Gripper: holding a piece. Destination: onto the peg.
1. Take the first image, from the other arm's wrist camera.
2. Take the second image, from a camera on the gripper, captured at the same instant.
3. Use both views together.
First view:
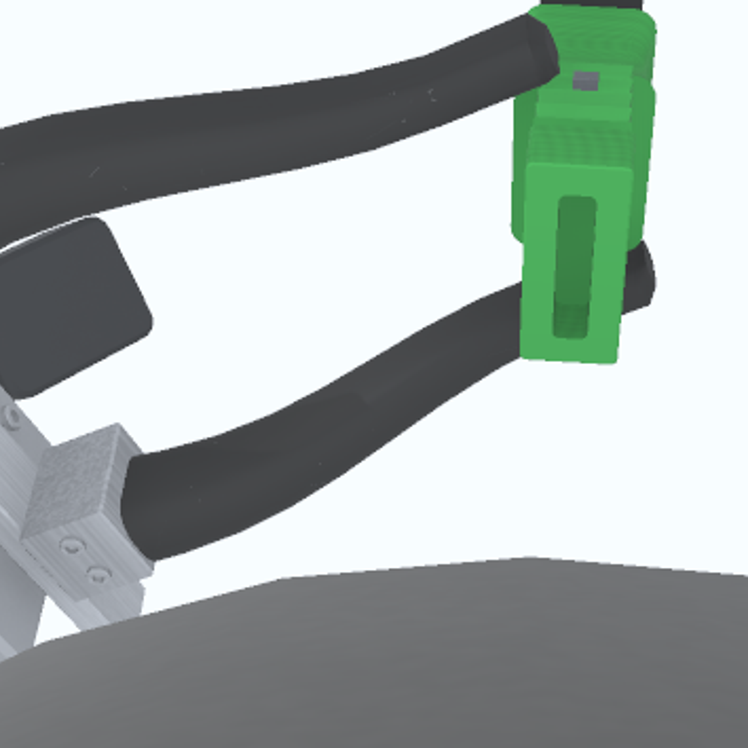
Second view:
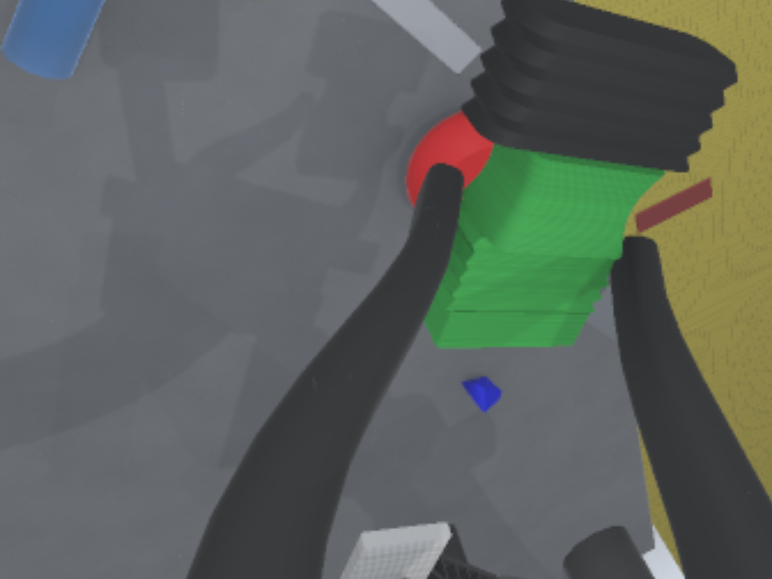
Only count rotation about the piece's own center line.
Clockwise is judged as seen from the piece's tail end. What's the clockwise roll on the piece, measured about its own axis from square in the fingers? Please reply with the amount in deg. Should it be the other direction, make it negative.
-25
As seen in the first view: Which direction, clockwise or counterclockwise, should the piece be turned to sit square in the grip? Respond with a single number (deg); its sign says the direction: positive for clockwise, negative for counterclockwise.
-25
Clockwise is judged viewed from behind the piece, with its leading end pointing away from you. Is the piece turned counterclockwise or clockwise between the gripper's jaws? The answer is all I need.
counterclockwise
